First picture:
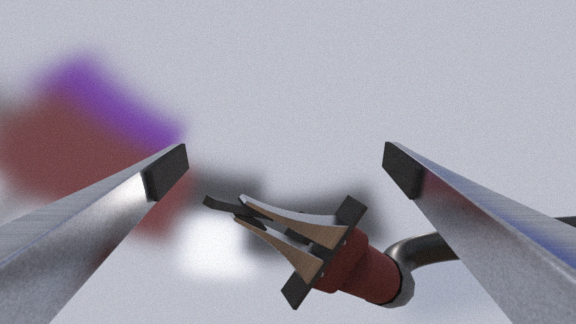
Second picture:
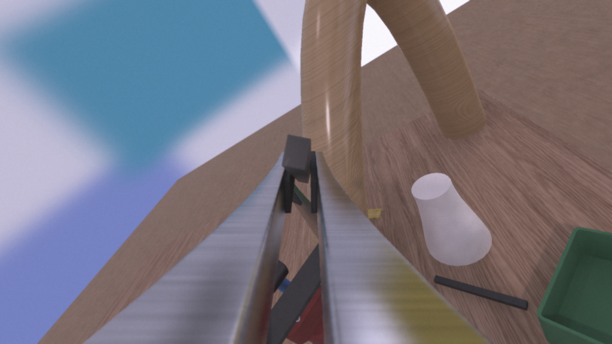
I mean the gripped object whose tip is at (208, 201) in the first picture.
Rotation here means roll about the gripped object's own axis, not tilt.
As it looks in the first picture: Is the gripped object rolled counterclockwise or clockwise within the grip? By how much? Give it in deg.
counterclockwise, 11.7°

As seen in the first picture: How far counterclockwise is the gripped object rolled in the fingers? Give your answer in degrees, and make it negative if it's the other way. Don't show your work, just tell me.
+11.7

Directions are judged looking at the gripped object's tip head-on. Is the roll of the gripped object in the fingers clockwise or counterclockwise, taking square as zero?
counterclockwise

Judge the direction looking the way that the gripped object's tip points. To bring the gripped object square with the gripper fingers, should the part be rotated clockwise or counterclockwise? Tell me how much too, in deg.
counterclockwise, 11.7°
